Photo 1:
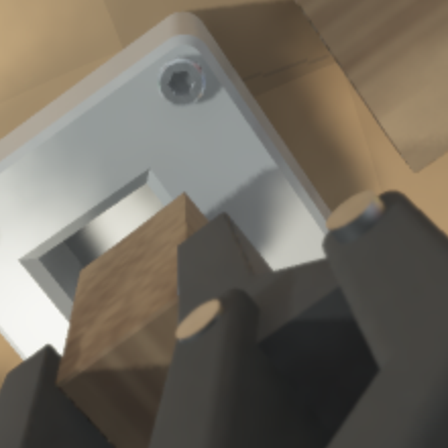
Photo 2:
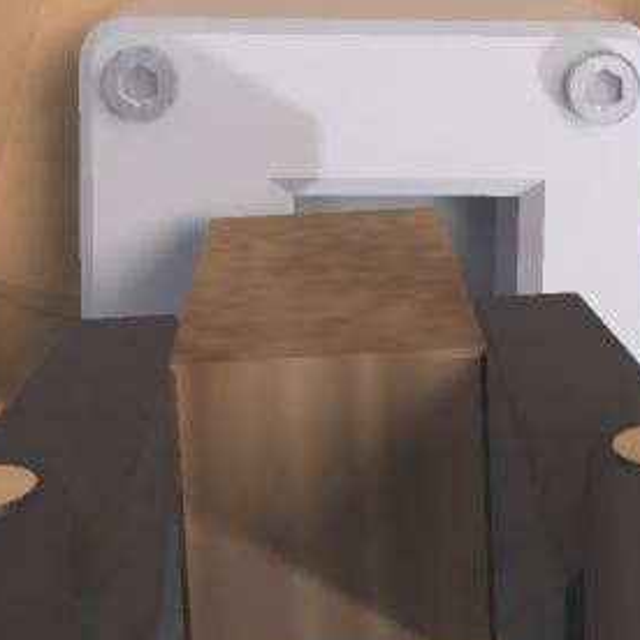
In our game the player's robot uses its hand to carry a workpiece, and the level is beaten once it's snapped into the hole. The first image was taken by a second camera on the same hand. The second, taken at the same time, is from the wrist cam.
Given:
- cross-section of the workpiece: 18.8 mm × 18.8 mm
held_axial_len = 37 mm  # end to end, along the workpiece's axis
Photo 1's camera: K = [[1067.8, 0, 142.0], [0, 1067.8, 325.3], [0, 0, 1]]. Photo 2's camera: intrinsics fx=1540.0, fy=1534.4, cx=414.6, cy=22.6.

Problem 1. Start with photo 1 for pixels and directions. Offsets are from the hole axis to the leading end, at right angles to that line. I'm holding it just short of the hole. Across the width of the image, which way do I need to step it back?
To the left.
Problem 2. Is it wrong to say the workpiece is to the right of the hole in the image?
No
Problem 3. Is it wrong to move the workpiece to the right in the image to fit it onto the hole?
Yes
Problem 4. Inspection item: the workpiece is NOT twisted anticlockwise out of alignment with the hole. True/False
False
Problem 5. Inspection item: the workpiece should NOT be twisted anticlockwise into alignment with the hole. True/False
True
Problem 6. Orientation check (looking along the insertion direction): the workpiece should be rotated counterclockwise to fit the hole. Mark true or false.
False
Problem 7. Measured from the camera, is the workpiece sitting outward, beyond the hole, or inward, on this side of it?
Inward
